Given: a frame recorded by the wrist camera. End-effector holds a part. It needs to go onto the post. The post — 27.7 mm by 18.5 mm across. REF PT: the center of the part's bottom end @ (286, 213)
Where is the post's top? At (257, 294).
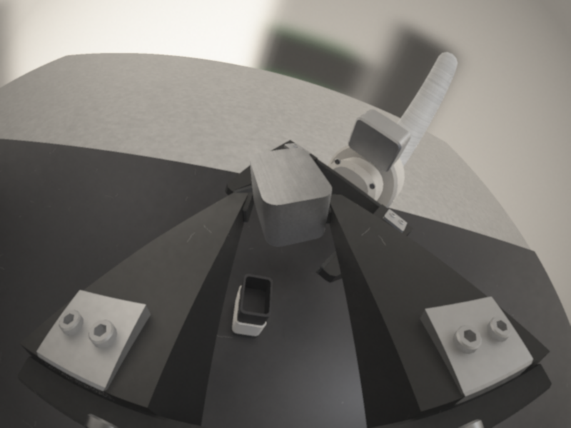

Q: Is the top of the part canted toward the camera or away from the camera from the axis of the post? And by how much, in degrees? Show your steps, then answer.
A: Bottom at (286, 213)
20 mm back along its center line: (287, 171)
If it were straight, that would be at (303, 174)
The difference has a component of 2.4 px toward the camera
At about 1.51 px/mm, that's 2.4 / 1.51 = 1.6 mm
Its top leans asin(1.6 / 20) = 5° that way, so its bottom points away from the camera
Final answer: Toward, 5°

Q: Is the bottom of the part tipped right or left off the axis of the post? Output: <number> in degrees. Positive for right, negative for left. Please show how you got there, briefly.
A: Bottom at (286, 213)
20 mm back along its center line: (287, 171)
If it were straight, that would be at (303, 174)
The difference has a component of 15.2 px left
At about 2.85 px/mm, that's 15.2 / 2.85 = 5.3 mm
Its top leans asin(5.3 / 20) = 15° that way, so its bottom points right
Final answer: 15

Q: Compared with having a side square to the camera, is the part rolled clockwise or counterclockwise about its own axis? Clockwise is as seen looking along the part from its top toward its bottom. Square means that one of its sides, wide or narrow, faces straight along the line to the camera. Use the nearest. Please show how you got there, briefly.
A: Across its bottom, its midline runs from (258, 218) to (313, 208)
Square to the camera, that would run from (258, 212) to (315, 213)
So it's rolled about 17° counterclockwise
Final answer: Counterclockwise

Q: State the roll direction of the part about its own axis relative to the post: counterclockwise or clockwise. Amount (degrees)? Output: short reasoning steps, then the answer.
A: Across its bottom, its midline runs from (258, 218) to (313, 208)
Matched to the post, that would run from (258, 212) to (315, 213)
So it's rolled about 17° counterclockwise
Final answer: Counterclockwise, 17°

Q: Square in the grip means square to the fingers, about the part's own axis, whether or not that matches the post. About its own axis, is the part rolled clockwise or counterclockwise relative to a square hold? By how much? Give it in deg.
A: Counterclockwise, 17°
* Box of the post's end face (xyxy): [239, 273, 272, 317]
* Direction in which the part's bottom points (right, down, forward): [-0.02, 0.71, 0.71]
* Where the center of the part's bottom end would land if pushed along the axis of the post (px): (254, 290)
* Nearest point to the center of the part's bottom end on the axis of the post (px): (291, 219)
